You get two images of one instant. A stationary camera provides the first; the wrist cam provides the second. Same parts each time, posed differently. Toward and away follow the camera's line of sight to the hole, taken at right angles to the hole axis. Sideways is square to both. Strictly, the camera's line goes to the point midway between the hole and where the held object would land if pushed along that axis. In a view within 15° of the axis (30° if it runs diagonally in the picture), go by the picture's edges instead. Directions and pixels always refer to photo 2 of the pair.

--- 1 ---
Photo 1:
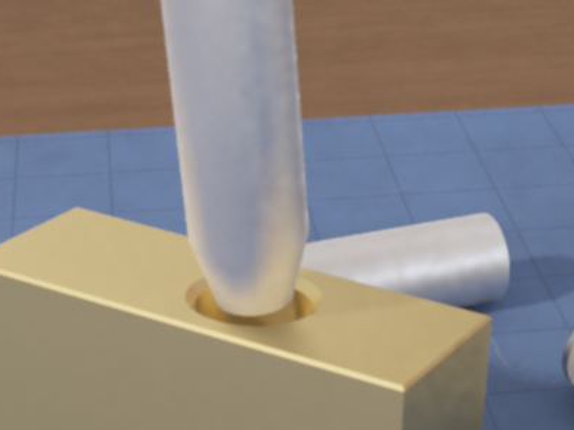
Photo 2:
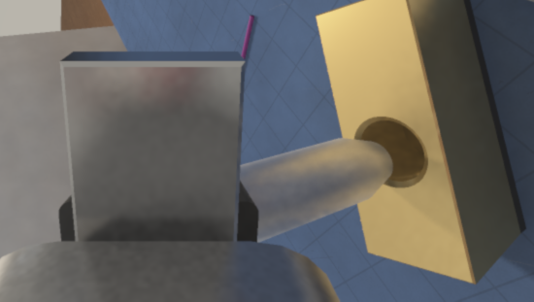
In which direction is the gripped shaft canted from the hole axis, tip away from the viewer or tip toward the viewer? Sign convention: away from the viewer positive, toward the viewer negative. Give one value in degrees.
-5

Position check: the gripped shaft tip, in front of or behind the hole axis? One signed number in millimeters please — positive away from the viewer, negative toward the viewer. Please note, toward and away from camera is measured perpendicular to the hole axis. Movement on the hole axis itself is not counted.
5.8

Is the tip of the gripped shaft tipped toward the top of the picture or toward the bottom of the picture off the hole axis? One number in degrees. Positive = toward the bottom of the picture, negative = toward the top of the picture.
5

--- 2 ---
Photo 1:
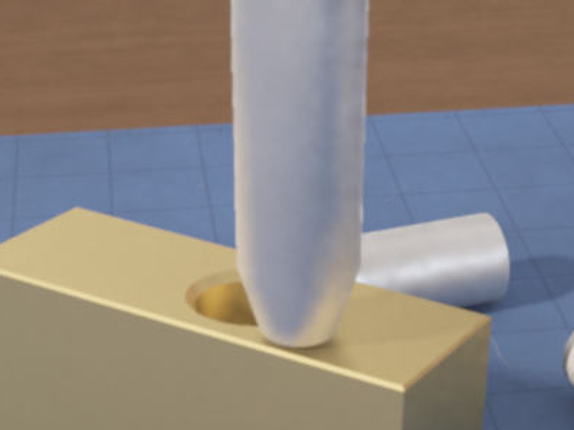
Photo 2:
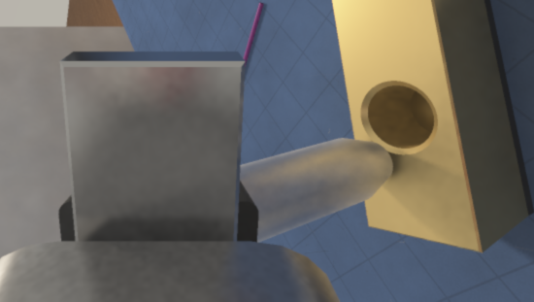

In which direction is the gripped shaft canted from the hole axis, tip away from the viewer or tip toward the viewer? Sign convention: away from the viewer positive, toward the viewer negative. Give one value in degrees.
-8

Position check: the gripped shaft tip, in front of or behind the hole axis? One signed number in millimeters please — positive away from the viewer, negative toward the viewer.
14.7

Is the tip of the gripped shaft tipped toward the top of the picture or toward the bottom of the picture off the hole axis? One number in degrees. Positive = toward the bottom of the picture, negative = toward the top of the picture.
-1

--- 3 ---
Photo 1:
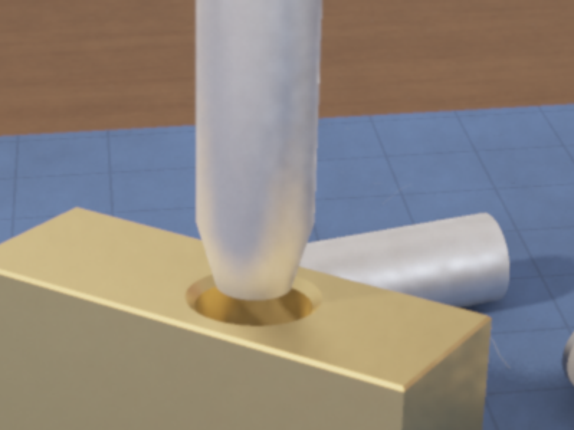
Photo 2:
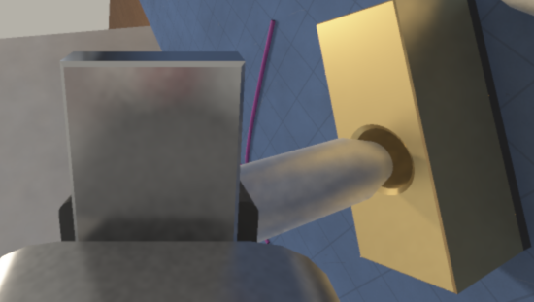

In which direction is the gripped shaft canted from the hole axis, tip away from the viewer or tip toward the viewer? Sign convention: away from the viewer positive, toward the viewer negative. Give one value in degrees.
0

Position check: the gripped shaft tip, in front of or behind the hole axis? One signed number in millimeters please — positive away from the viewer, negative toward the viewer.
0.0

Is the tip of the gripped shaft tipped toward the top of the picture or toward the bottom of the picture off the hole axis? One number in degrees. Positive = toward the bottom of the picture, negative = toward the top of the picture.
0

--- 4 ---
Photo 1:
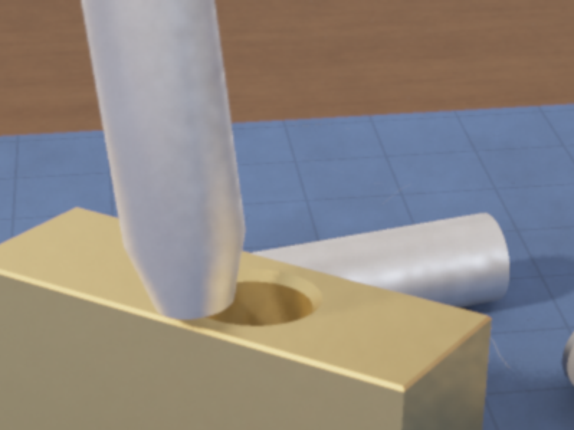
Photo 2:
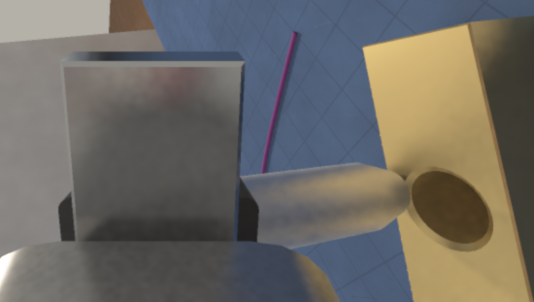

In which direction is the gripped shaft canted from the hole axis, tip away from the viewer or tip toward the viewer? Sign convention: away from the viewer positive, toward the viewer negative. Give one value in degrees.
0

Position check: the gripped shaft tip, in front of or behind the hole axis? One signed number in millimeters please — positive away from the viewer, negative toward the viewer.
12.2

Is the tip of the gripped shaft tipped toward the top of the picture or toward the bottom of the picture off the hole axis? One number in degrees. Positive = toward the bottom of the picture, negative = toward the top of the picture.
8
